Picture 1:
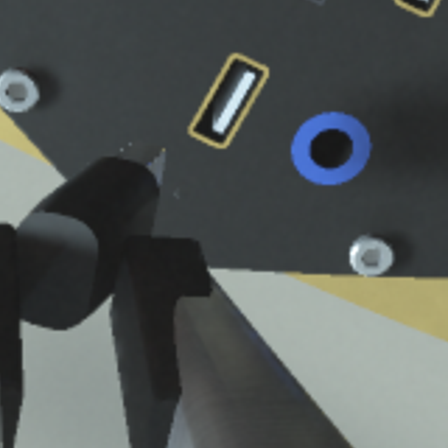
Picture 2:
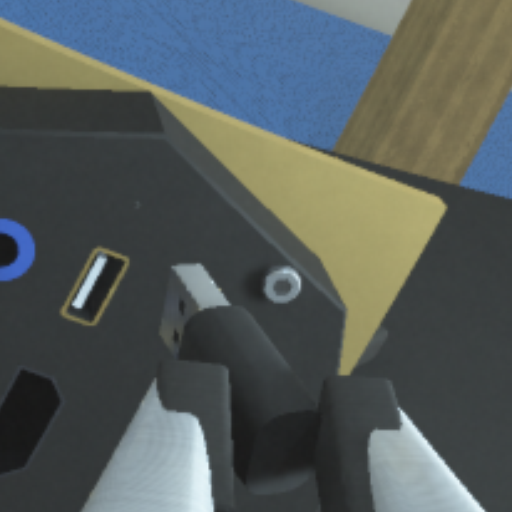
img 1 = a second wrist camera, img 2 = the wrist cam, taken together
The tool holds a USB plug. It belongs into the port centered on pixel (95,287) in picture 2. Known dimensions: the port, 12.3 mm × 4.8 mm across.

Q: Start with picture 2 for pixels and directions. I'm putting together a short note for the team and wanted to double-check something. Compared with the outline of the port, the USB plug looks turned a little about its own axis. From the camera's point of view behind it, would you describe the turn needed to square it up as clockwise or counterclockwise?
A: Clockwise
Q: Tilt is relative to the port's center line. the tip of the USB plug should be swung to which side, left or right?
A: right
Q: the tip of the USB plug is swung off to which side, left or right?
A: left
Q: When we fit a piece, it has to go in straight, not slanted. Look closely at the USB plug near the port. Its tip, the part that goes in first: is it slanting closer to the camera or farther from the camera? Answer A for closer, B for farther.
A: A
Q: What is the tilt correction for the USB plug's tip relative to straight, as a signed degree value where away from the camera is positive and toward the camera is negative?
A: +8°
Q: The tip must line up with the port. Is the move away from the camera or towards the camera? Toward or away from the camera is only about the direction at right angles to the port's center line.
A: away
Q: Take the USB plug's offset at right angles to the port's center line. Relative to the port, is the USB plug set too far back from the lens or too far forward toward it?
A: Too far forward toward the lens, 4.3 mm.
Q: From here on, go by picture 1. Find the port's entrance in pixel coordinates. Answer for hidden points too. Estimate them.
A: (228, 101)
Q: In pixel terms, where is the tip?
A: (142, 186)
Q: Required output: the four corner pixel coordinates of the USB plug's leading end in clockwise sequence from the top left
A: (133, 139), (167, 147), (151, 233), (117, 225)
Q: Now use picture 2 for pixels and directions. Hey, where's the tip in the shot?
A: (179, 298)
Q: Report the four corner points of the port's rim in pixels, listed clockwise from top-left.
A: (97, 250), (126, 260), (92, 323), (64, 313)
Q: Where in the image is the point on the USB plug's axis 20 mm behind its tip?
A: (234, 380)
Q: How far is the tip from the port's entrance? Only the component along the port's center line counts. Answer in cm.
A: 1.64 cm
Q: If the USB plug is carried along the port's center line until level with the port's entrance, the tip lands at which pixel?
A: (164, 248)
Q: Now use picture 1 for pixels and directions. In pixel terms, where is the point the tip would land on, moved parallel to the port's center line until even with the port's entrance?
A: (148, 142)
